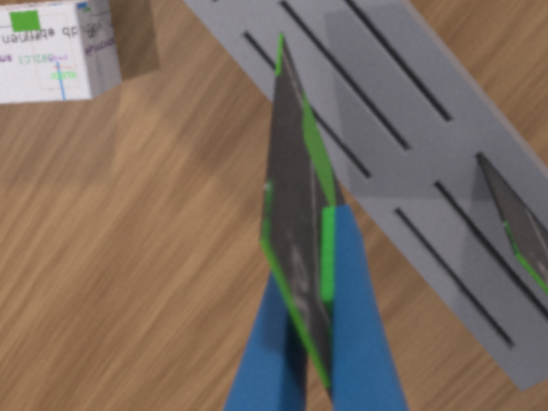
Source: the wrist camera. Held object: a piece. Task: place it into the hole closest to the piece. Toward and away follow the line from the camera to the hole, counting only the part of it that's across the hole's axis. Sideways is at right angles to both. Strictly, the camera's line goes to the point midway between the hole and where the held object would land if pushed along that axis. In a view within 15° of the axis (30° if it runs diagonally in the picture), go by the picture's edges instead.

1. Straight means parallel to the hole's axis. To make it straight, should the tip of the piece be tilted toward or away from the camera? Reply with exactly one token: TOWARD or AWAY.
AWAY

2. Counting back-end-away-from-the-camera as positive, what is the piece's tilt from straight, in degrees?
4 degrees

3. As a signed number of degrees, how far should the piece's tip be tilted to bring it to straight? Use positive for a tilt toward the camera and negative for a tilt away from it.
-4°

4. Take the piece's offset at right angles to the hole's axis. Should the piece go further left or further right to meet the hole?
left

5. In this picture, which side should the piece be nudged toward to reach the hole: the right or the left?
It should be nudged toward the left.

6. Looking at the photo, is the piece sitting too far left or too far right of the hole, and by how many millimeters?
Too far right, 3.3 mm

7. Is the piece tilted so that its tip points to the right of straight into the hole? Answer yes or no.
no

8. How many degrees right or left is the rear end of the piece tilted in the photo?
11° right.

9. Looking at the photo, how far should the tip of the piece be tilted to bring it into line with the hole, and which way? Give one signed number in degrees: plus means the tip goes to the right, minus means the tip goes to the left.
11°

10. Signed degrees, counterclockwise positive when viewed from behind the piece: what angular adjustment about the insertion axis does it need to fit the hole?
+22

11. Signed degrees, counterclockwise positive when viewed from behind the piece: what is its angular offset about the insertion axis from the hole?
-22

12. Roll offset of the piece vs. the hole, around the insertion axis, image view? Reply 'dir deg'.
cw 22
